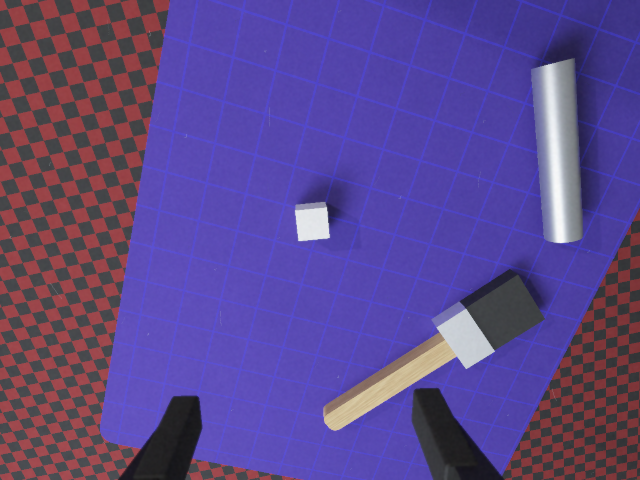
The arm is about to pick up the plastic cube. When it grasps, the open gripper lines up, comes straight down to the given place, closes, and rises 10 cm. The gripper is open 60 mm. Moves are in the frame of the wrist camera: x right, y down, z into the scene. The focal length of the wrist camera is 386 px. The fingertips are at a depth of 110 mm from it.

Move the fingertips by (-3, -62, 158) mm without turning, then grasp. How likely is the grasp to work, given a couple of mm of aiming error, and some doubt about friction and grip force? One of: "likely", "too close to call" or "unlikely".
likely

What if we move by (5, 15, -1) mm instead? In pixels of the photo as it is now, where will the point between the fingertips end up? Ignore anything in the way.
(326, 464)

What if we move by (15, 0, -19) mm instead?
(370, 444)

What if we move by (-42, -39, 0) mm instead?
(160, 273)

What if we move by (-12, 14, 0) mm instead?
(264, 456)
